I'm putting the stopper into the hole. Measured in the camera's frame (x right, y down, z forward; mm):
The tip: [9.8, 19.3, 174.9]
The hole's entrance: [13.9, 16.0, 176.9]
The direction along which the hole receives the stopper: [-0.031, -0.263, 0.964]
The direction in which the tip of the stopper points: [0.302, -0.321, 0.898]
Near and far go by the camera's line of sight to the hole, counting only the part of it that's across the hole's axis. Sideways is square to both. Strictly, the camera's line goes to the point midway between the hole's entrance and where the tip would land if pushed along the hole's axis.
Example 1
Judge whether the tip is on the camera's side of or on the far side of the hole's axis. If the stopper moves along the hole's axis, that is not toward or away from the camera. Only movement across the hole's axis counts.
Far side

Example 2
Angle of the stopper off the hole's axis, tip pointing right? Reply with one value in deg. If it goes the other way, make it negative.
20

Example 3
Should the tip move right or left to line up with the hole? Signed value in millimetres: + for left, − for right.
-4.8
